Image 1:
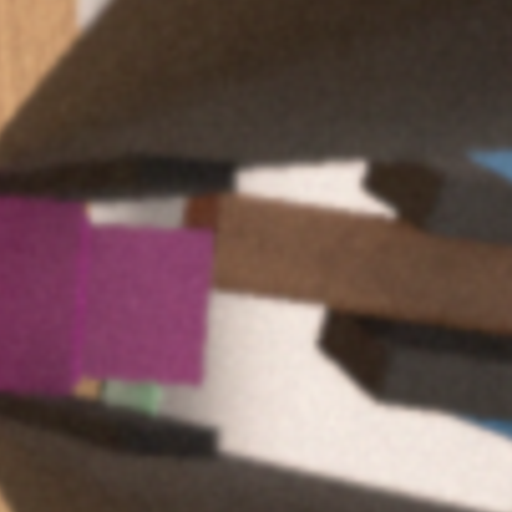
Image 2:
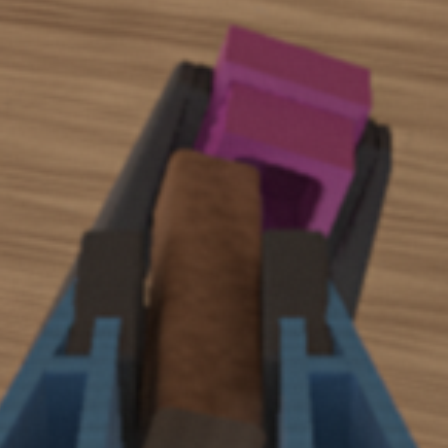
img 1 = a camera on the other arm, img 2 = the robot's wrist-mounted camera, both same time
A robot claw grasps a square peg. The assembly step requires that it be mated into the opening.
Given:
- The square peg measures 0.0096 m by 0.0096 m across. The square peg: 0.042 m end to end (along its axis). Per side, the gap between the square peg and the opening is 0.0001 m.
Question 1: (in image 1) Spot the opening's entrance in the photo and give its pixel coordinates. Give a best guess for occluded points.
[180, 307]
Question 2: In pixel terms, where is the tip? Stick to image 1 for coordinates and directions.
[196, 238]
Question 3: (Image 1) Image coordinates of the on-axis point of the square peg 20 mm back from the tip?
[396, 268]
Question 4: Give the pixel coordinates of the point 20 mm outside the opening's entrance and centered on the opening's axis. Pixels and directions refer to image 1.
[381, 322]
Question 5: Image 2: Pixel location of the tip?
[206, 195]
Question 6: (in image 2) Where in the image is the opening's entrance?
[267, 206]
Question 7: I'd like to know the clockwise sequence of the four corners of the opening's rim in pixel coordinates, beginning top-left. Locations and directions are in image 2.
[238, 154], [326, 183], [296, 256], [210, 229]
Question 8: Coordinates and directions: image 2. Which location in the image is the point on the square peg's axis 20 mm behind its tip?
[203, 305]
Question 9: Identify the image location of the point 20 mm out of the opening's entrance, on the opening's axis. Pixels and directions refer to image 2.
[257, 312]
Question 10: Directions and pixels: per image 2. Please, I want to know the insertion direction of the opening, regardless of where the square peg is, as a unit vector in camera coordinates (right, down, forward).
[0.06, -0.56, 0.83]
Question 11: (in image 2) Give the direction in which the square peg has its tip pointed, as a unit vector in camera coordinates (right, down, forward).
[0.00, -0.58, 0.82]
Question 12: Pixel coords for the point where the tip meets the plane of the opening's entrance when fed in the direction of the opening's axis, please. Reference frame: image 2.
[207, 190]
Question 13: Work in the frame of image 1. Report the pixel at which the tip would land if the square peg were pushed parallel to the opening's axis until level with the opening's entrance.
[186, 238]
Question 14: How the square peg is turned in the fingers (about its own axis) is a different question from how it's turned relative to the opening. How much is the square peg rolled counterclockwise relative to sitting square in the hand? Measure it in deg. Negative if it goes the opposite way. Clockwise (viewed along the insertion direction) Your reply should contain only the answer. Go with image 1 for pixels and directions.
-15.9
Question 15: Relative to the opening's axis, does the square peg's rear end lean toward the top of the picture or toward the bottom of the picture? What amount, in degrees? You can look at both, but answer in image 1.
down, 3.8 deg
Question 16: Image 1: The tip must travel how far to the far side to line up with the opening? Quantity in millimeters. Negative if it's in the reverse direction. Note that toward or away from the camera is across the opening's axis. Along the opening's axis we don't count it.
0.2
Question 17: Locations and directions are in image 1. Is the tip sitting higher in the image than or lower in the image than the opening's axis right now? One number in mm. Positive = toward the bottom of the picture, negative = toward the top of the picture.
-6.6
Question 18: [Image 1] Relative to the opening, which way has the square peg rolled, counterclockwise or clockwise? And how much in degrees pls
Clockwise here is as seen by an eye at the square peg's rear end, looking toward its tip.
counterclockwise, 2.1 deg
